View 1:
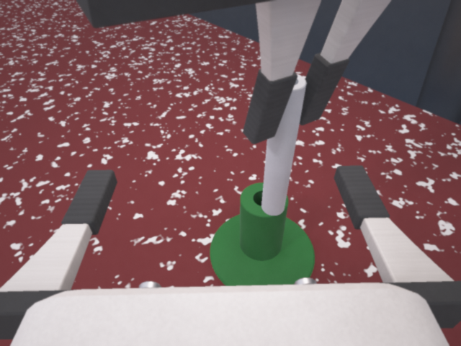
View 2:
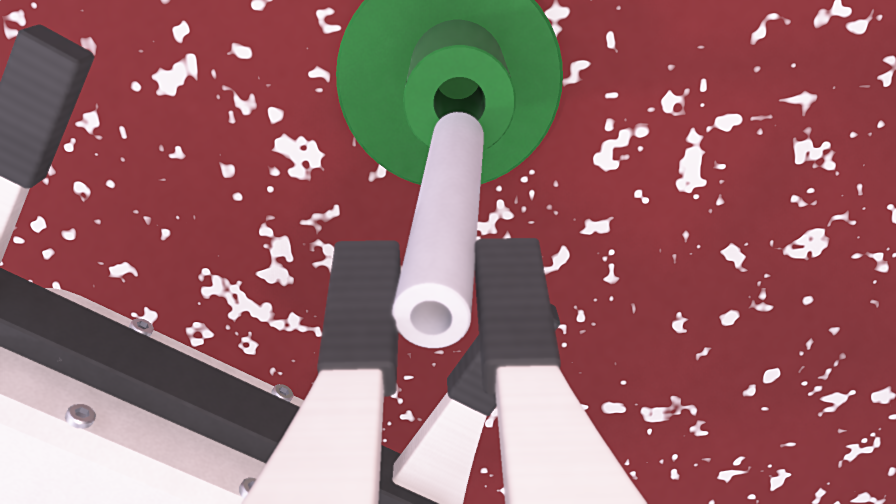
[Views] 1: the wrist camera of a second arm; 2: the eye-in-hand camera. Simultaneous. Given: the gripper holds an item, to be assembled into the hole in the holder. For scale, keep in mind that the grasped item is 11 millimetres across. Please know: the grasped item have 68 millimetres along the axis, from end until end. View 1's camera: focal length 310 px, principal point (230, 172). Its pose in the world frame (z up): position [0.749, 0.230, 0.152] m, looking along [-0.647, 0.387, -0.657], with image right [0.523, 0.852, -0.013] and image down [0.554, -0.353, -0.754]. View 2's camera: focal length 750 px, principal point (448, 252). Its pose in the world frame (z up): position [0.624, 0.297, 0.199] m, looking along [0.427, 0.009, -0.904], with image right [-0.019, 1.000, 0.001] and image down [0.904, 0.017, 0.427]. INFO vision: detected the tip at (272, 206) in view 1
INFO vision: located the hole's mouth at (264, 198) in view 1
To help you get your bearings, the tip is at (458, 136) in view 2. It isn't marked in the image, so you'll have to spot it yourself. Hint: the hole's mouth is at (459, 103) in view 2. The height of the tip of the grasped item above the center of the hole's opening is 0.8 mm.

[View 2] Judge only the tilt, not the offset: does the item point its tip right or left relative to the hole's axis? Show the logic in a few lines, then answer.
Tip at (458, 136)
50 mm back along its center line: (441, 252)
If it were straight, that would be at (462, 227)
The difference has a component of 23.3 px left
At about 6.29 px/mm, that's 23.3 / 6.29 = 3.7 mm
Its rear end leans asin(3.7 / 50) = 4° that way, so its tip points right
So: Right

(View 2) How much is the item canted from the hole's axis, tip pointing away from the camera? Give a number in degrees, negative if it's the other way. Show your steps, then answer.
If it were straight, the item would be seen about 17° from end-on
It's seen about 22° from end-on
Its rear end leans 22 - 17 = 5° farther from the camera, so its tip points closer to the camera
So: -5

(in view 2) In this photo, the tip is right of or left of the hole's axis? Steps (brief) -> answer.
Tip at (458, 136), hole at (459, 103)
Gap along the axis ≈ 0.8 mm
Pushed straight in, it lands at (458, 135)
Its miss has a component of 2.8 px left
Scale that way ≈ 4.62 px/mm
Offset = 2.8 / 4.62 = 0.6 mm
So: Left

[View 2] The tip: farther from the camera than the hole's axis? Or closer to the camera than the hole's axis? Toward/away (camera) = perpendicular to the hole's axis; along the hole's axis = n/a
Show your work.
View 2: tip at (458, 136), hole at (459, 103)
View 1: tip at (272, 206), hole at (264, 198)
Let g be the gap along the axis, d the offset away from view 2's camera, and s the offset to the right in view 2
s ≈ -0.6 mm
In view 2 it looks 7.1 mm out along the axis: 0.24 g + 0.97 d + 0.01 s = 7.1
In view 1 it looks -3.4 mm out along the axis: 0.7 g - 0.51 d + 0.5 s = -3.4
Solving: g = 0.8 mm, d = 7.1 mm
So: Farther

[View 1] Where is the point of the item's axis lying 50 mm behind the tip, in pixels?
(283, 125)

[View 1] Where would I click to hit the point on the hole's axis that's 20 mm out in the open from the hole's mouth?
(266, 168)

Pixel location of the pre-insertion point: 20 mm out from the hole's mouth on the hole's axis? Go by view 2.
(461, 129)

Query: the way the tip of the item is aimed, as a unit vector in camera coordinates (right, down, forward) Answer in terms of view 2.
[0.07, -0.50, 0.86]

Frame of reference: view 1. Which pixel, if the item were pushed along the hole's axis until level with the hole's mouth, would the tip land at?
(272, 207)

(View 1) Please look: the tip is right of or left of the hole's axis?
Right

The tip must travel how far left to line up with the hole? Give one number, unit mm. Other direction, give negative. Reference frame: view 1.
4.6

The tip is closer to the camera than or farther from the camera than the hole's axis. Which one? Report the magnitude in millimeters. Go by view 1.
Closer, 5.4 mm

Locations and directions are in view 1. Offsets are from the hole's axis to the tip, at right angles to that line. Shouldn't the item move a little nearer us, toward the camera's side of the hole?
No
